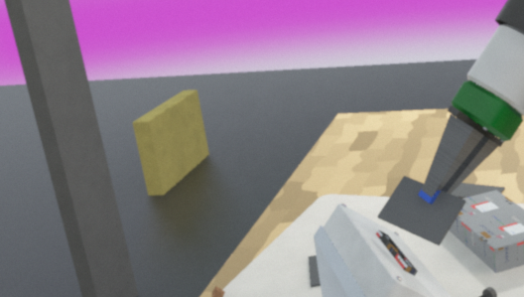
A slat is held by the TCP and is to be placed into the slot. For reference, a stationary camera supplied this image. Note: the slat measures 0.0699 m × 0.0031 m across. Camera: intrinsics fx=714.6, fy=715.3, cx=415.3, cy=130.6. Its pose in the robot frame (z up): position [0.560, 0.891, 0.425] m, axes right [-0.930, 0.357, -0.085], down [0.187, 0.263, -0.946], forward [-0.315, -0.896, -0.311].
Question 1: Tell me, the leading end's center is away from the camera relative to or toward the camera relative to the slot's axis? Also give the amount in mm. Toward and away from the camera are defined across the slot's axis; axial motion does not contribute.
Hard to tell from this view: somewhere between 9.0 mm toward and 12.0 mm away. A closer look or another angle would help.

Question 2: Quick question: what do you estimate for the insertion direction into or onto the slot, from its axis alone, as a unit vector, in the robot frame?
[0.65, 0.00, -0.76]

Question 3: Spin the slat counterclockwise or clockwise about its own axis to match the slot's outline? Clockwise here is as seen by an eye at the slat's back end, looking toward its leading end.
Clockwise

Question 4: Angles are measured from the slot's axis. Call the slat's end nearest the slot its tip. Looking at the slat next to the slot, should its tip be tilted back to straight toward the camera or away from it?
Its tip should be tilted back away from the camera.

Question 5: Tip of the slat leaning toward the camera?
Yes

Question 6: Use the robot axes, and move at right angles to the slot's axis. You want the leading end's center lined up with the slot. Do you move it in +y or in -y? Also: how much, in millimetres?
-y, 1.5 mm

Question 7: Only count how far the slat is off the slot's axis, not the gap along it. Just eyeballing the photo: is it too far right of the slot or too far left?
It's too far left.

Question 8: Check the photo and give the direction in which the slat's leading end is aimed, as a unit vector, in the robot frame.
[0.74, 0.32, -0.59]

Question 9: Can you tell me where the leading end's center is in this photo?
[407, 230]

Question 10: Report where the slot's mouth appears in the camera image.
[397, 249]

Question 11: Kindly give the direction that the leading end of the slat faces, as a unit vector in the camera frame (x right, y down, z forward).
[-0.52, 0.78, -0.34]

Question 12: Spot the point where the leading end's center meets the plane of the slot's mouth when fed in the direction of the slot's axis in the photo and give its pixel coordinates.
[395, 248]

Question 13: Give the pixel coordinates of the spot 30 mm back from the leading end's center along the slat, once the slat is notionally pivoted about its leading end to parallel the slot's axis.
[425, 202]
